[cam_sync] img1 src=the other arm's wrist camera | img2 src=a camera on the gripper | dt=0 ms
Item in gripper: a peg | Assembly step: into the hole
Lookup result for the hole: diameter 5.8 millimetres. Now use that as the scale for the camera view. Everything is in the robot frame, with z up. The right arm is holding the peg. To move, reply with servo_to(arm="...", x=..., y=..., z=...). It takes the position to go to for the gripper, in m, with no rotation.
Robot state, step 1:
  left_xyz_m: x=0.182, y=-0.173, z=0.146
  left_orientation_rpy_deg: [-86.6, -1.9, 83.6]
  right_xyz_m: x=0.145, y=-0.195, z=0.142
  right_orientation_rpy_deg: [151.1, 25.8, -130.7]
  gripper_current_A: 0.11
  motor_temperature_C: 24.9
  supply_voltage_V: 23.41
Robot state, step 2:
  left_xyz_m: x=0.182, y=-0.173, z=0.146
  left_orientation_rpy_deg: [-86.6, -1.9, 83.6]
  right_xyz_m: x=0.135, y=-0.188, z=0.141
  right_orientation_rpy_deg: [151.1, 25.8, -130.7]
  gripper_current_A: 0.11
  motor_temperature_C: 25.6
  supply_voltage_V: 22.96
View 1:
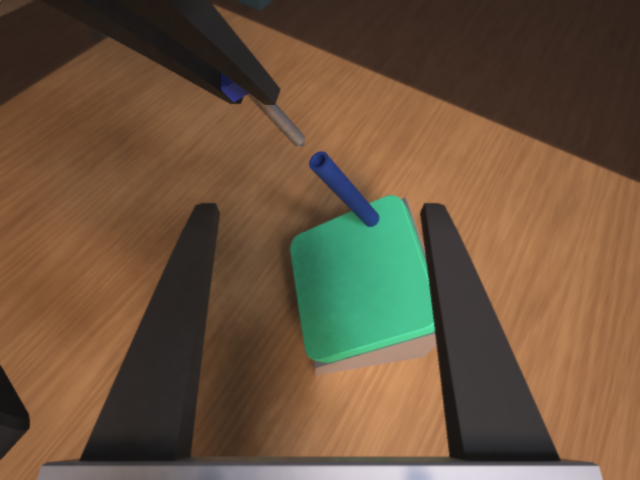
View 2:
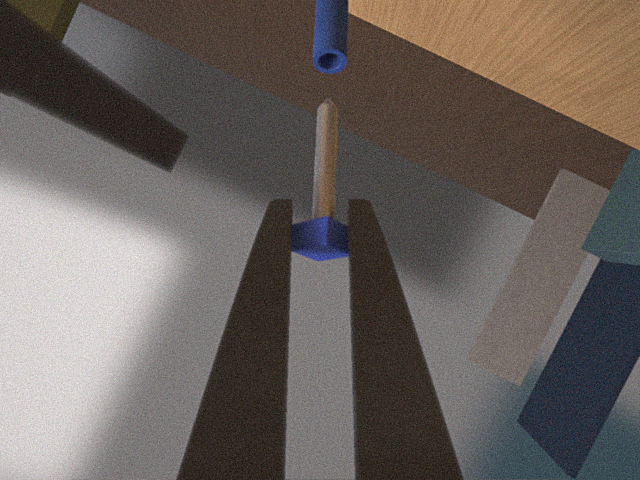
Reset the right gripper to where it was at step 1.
servo_to(arm="right", x=0.145, y=-0.195, z=0.142)
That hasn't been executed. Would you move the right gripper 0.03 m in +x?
servo_to(arm="right", x=0.165, y=-0.188, z=0.141)
